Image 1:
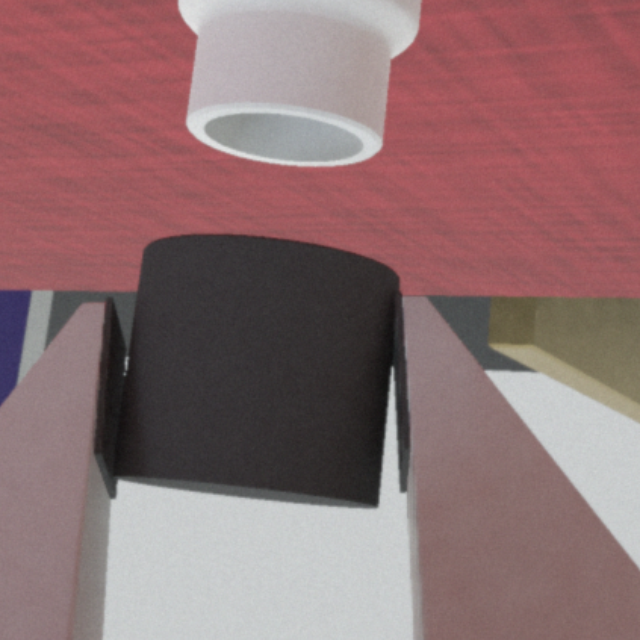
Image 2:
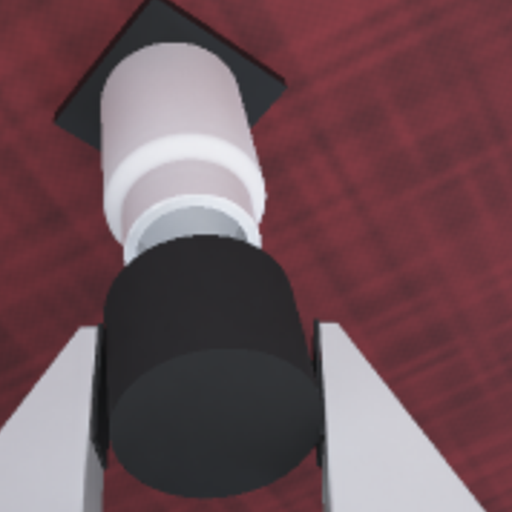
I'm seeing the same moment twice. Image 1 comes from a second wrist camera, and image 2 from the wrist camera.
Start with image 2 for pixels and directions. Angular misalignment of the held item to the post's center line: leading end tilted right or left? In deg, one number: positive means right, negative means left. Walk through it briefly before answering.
Leading end at (199, 310)
20 mm back along its center line: (215, 418)
If it were straight, that would be at (215, 418)
The difference has a component of 0.0 px right
At about 8.59 px/mm, that's 0.0 / 8.59 = 0.0 mm
Its tail end leans asin(0.0 / 20) = 0° that way
Answer: 0

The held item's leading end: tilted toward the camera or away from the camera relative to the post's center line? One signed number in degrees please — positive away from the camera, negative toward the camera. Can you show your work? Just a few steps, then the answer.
If it were straight, the held item would be seen about 40° from end-on
It's seen about 40° from end-on
Its tail end leans 40 - 40 = 0°
Answer: 0

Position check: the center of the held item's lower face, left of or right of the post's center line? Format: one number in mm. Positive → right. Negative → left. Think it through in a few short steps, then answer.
Leading end at (199, 310), post at (192, 253)
Gap along the axis ≈ 12.8 mm
Pushed straight on, it lands at (190, 253)
Its miss has a component of 2.4 px left
Scale that way ≈ 7.13 px/mm
Offset = 2.4 / 7.13 = 0.3 mm
Answer: -0.3

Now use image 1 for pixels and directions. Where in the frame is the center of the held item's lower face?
(272, 264)

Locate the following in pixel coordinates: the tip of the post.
(283, 138)

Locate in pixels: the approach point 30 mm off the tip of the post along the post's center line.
(247, 444)

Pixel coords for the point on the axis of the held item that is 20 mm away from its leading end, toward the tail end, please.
(247, 474)

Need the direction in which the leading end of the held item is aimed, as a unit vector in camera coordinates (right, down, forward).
[0.11, -0.96, 0.25]

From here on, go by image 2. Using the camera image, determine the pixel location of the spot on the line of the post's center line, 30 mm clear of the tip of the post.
(216, 401)

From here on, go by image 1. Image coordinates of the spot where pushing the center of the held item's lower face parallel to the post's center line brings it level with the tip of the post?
(287, 139)
